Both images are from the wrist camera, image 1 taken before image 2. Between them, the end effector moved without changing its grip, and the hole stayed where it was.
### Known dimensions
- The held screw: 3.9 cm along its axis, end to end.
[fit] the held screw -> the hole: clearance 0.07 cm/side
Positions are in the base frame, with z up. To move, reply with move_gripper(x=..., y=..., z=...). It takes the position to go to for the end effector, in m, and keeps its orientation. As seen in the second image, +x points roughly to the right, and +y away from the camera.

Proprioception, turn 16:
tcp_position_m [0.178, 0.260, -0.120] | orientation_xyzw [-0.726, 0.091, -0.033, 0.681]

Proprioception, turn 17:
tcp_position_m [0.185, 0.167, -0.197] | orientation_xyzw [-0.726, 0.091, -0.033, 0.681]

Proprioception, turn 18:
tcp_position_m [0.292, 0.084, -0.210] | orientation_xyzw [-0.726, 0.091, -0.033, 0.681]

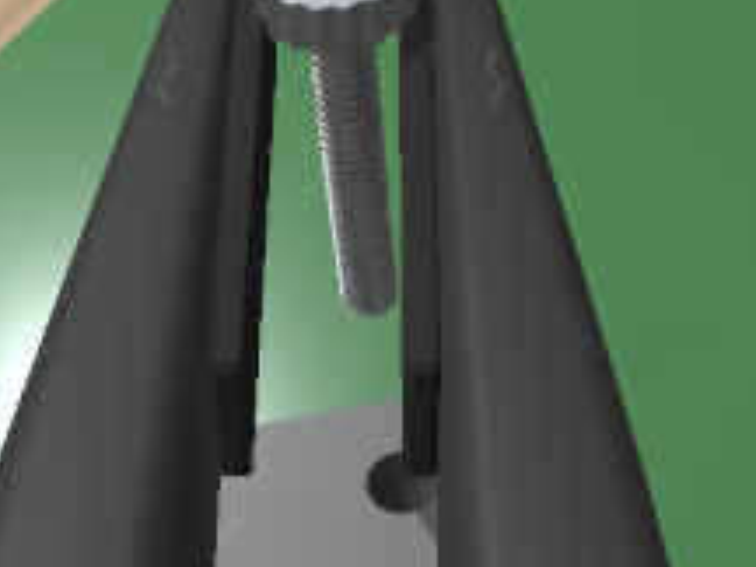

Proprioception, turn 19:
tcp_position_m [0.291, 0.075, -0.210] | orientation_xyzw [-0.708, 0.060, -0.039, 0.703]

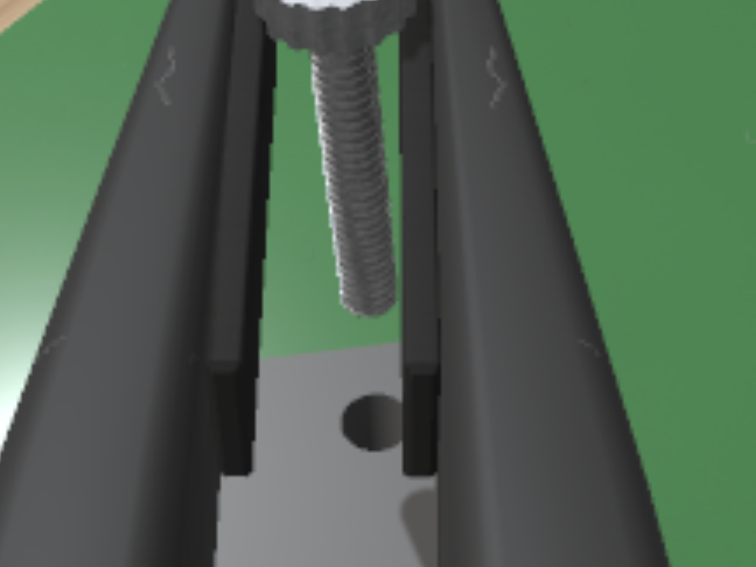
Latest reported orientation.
[-0.708, 0.060, -0.039, 0.703]

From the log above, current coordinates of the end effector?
[0.291, 0.075, -0.210]
